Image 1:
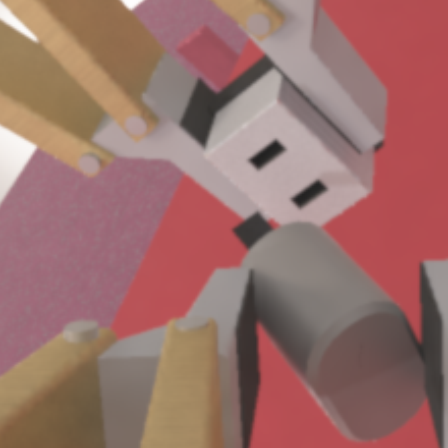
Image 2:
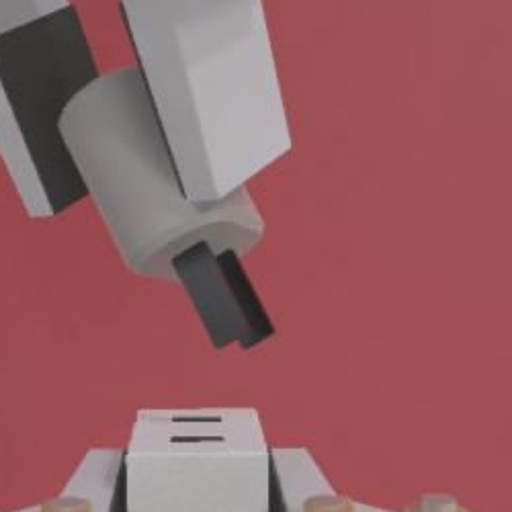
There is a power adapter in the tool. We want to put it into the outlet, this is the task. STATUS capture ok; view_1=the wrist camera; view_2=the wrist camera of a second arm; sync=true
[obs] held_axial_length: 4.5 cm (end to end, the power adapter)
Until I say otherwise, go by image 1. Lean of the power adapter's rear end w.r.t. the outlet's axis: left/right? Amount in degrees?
32° right

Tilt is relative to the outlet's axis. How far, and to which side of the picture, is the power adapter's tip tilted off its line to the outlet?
32° to the left

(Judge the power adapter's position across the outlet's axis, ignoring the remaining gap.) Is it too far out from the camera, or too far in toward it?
Too far out from the camera, 8 mm.

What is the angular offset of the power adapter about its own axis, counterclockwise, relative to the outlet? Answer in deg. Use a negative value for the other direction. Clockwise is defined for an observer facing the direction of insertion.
-19

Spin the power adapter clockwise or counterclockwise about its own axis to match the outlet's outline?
counterclockwise

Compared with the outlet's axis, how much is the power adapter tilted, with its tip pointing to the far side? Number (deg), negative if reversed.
10

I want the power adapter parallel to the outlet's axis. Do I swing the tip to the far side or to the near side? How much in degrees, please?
10° to the near side

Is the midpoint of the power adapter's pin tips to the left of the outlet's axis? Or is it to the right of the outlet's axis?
left

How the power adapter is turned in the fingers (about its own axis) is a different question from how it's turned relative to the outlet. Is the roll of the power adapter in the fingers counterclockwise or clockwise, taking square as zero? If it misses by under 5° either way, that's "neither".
counterclockwise
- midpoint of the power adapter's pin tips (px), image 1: (258, 242)
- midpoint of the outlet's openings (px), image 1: (288, 174)
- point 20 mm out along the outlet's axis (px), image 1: (278, 234)
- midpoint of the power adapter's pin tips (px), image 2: (247, 341)
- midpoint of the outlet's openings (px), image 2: (197, 428)
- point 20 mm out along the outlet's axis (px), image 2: (196, 306)
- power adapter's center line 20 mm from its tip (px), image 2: (193, 234)
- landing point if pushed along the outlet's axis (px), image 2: (247, 425)
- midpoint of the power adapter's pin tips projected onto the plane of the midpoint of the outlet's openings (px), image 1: (266, 201)

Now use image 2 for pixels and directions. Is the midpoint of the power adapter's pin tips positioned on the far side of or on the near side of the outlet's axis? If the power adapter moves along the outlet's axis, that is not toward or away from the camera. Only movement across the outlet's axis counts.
far side
